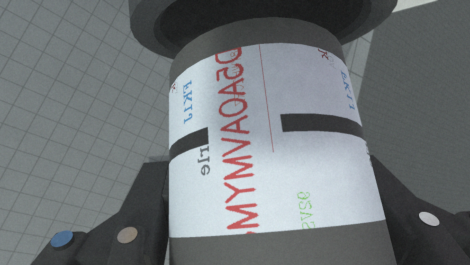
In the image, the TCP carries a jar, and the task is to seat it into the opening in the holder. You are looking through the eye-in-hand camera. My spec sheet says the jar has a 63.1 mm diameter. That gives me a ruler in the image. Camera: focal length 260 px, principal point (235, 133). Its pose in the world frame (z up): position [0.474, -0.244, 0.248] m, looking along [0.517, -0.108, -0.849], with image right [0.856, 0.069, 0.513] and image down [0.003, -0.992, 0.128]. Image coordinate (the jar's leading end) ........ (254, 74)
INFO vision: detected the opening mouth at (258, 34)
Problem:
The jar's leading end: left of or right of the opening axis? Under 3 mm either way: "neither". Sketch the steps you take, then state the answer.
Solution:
Leading end at (254, 74), opening at (258, 34)
Gap along the axis ≈ 11.8 mm
Pushed straight in, it lands at (252, 43)
Its miss has a component of 6.6 px left
Scale that way ≈ 2.77 px/mm
Offset = 6.6 / 2.77 = 2.4 mm
So: neither
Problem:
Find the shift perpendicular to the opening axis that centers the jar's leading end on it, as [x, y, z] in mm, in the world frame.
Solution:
[-3.4, 1.1, 8.4]
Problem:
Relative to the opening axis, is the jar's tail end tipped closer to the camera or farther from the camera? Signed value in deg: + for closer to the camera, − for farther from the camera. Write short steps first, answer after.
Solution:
If it were straight, the jar would be seen about 78° from end-on
It's seen about 59° from end-on
Its tail end leans 78 - 59 = 19° closer to the camera, so its leading end points farther from the camera
So: 19
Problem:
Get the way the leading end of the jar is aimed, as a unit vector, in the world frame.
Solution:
[0.09, 0.90, -0.44]
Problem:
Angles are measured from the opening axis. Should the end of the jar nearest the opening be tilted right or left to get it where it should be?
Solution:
right
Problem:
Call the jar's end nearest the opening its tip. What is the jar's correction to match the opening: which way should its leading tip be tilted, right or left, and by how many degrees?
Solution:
Right, 3 degrees
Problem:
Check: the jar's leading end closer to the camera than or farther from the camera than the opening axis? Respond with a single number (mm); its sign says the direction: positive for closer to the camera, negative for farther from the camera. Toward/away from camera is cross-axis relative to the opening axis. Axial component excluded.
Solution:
-8.8
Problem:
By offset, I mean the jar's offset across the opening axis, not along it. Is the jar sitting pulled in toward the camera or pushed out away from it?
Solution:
Pushed out away from the camera, 8.8 mm.
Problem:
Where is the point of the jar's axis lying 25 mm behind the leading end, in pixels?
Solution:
(262, 137)
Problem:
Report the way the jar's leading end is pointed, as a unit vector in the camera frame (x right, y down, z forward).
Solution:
[-0.08, -0.94, 0.32]
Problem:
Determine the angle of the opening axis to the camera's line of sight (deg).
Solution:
70
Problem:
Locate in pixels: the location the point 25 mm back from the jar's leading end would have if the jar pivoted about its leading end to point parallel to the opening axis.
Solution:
(259, 140)
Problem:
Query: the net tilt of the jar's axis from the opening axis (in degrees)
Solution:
19
